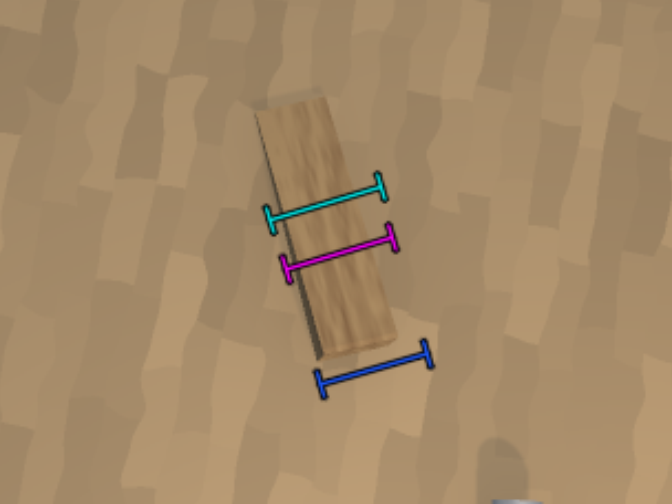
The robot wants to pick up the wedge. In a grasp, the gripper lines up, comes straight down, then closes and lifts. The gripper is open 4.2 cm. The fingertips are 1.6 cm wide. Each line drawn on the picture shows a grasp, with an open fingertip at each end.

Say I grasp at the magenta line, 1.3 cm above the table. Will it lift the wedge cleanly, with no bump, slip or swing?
Yes.
